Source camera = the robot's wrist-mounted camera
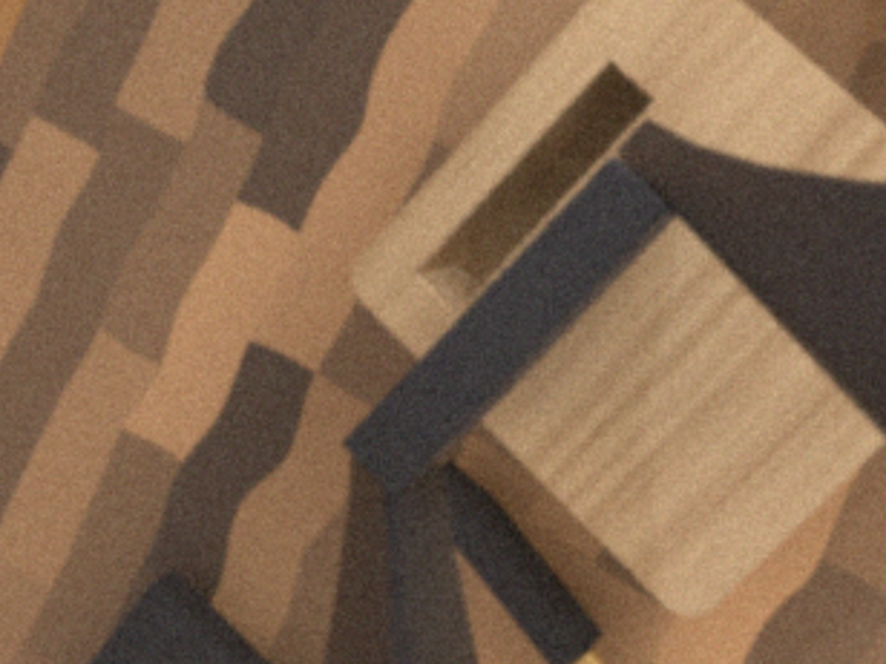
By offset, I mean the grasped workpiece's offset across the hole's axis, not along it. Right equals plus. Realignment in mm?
-3.7 mm
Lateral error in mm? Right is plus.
3.7 mm
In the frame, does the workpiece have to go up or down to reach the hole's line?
It has to go up in the frame.
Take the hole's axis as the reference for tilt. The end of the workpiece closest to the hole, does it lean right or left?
It leans left.
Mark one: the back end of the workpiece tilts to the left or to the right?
right
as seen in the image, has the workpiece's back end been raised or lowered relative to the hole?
it's been raised.
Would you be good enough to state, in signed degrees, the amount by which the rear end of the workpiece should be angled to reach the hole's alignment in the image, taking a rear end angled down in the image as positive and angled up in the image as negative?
+2°
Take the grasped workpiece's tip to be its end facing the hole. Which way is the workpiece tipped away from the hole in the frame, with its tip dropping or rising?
dropping
